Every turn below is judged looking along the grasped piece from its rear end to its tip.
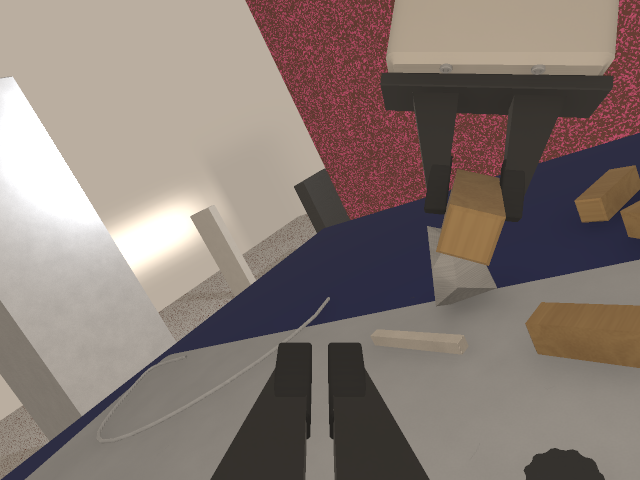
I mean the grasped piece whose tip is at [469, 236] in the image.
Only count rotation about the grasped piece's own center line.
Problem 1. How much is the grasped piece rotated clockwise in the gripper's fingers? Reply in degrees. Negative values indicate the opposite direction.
-8
